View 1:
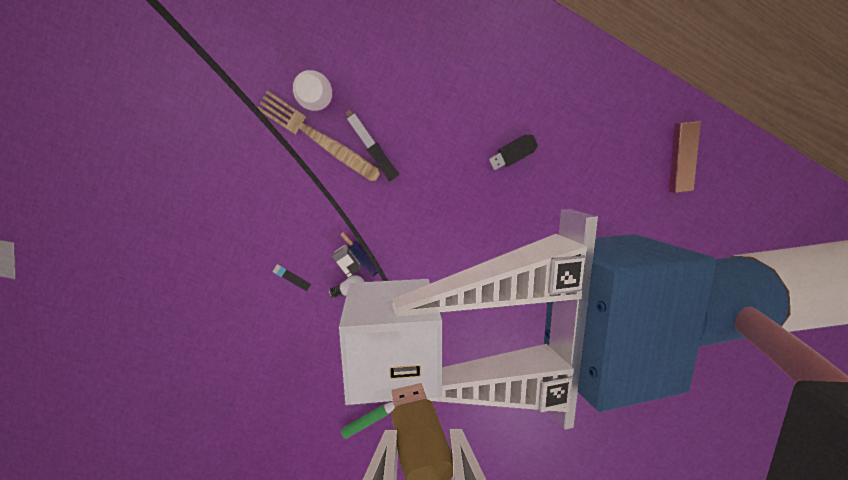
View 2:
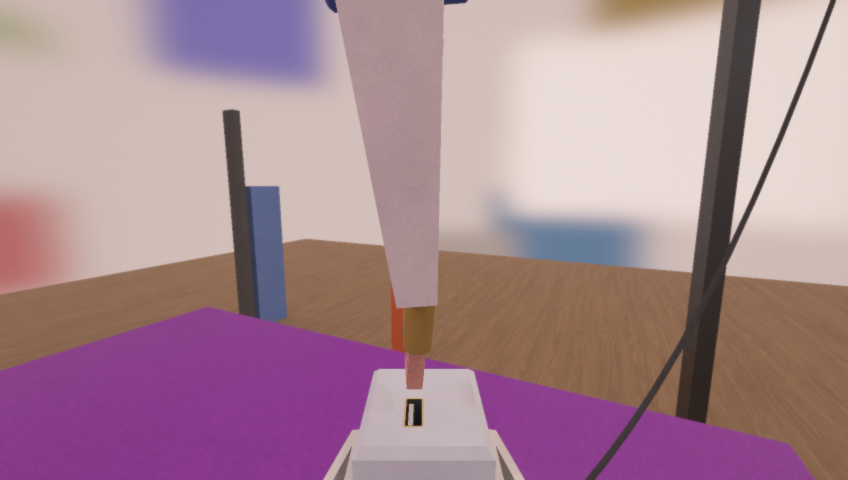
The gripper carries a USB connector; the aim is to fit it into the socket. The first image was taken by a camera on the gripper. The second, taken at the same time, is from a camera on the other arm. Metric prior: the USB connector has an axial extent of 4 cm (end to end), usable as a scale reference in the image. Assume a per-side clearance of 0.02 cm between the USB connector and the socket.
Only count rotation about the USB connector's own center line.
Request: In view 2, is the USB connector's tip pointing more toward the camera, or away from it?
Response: away
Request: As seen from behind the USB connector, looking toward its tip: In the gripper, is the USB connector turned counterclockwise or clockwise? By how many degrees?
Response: counterclockwise, 6 deg
